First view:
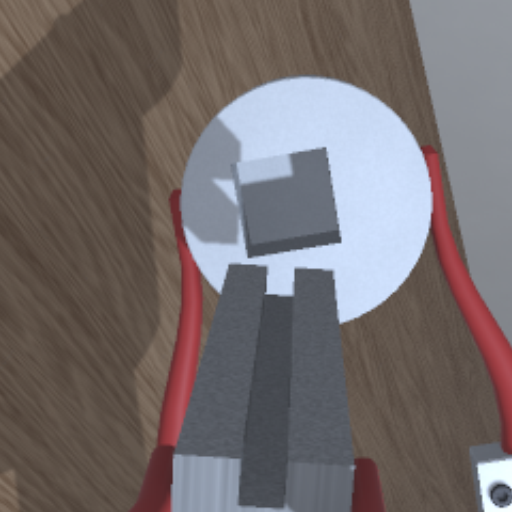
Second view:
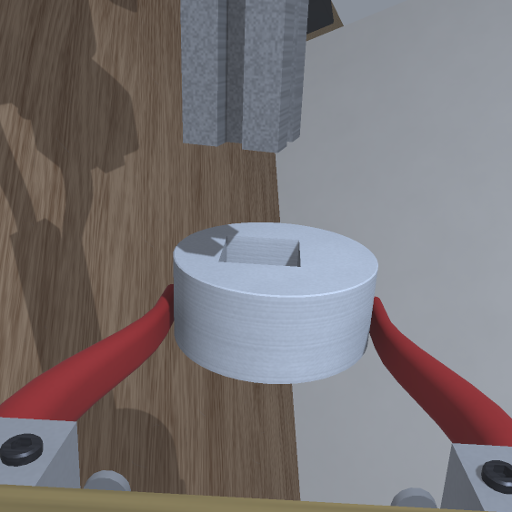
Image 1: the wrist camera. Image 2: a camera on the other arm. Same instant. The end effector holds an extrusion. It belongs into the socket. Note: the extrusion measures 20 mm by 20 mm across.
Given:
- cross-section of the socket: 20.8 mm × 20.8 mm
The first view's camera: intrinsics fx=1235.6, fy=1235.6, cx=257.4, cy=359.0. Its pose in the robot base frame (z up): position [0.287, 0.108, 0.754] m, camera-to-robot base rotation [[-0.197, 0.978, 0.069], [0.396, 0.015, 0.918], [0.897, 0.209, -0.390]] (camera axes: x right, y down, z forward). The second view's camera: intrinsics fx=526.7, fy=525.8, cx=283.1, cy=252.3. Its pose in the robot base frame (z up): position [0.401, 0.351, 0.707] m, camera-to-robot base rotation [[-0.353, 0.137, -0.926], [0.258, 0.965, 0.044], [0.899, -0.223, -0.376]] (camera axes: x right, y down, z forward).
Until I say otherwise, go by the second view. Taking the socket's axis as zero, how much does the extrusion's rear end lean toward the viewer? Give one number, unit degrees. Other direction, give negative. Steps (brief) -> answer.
If it were straight, the extrusion would be seen about 81° from end-on
It's seen about 79° from end-on
Its rear end leans 81 - 79 = 2° toward the viewer, so its tip points away from the viewer
Final answer: 2
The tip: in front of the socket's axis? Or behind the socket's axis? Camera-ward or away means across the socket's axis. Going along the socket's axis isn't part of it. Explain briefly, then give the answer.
Tip at [244, 139], socket at [261, 250]
Gap along the axis ≈ 31.9 mm
Pushed straight in, it lands at [239, 274]
Its miss has a component of 25.5 px toward the viewer
Scale that way ≈ 1.45 px/mm
Offset = 25.5 / 1.45 = 17.6 mm
Final answer: In front
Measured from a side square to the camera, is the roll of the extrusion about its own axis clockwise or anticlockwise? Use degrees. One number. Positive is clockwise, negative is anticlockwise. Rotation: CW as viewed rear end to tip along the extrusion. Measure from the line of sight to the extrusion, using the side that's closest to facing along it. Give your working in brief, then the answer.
Across its tip, its midline runs from [201, 135] to [289, 144]
Square to the camera, that would run from [198, 137] to [290, 141]
So it's rolled about 18° clockwise
Final answer: 18
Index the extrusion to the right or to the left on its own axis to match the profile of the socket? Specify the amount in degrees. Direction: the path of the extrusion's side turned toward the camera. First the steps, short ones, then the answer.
Across its tip, its midline runs from [201, 135] to [289, 144]
Matched to the socket, that would run from [198, 137] to [290, 142]
So it's rolled about 13° to the left
Final answer: Right, 13°
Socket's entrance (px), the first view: [286, 203]
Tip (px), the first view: [278, 317]
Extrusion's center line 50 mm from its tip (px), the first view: [271, 395]
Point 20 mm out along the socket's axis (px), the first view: [285, 215]
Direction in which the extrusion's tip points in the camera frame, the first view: [0.04, -0.28, 0.96]
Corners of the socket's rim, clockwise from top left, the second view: [227, 235], [299, 239], [300, 266], [218, 261]
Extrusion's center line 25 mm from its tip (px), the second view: [248, 13]
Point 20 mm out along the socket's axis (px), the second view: [265, 177]
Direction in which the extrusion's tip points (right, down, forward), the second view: [-0.05, 0.92, 0.38]
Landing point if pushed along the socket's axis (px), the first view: [280, 286]
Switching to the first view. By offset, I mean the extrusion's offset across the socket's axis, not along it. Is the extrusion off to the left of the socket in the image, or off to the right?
It's off to the left.
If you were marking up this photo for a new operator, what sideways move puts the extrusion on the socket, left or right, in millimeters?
Right, 1.1 mm
